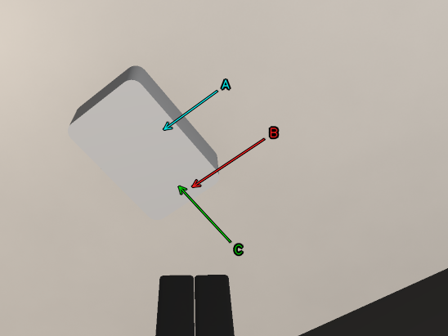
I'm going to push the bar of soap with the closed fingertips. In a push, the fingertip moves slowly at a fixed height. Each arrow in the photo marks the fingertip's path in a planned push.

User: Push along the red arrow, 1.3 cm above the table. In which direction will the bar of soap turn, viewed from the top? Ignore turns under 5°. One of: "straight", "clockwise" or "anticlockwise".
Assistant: clockwise
